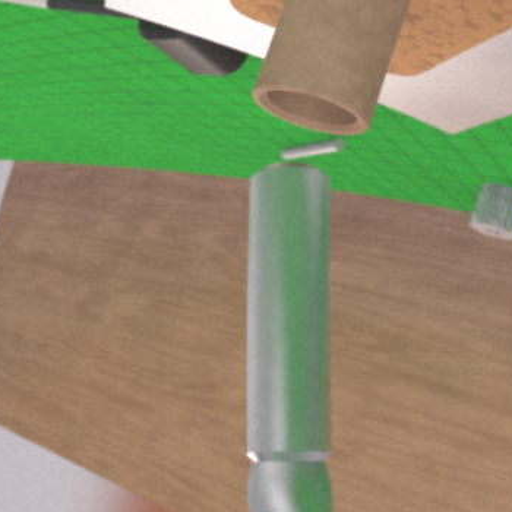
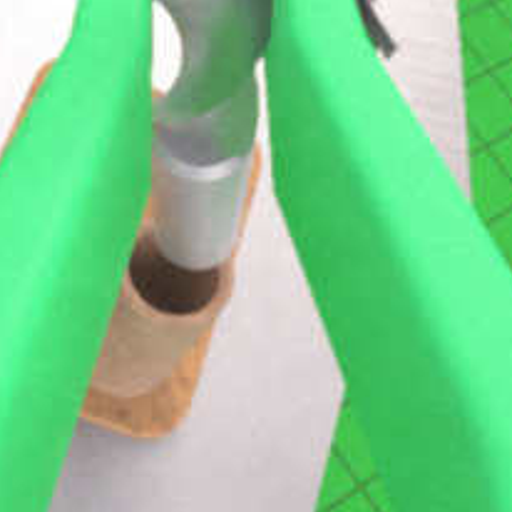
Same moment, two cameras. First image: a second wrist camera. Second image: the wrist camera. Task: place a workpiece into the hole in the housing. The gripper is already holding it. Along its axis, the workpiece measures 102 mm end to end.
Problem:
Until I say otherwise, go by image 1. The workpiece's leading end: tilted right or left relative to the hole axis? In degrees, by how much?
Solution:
15° left
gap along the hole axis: 10.7 mm
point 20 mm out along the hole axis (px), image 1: (273, 227)
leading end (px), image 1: (289, 175)
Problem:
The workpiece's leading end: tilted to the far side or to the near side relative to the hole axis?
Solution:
far side
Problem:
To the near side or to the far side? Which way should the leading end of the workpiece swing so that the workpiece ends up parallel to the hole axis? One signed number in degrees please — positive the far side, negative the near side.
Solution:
-12
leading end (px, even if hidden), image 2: (196, 230)
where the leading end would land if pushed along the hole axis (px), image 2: (176, 259)
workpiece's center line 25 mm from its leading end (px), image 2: (199, 180)
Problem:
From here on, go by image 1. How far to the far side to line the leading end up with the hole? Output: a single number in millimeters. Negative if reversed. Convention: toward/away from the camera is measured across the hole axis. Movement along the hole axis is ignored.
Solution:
-1.7
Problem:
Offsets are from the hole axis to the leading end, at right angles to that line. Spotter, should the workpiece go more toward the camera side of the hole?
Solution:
Yes
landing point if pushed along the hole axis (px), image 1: (309, 115)
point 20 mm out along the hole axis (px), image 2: (214, 213)
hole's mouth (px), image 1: (309, 112)
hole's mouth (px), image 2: (176, 268)
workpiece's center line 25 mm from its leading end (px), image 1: (288, 324)
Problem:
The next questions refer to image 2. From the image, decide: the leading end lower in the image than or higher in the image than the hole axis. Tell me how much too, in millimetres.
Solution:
1.7 mm higher
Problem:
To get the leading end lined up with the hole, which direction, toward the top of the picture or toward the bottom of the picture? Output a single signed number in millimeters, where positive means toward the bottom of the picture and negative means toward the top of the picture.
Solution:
1.7
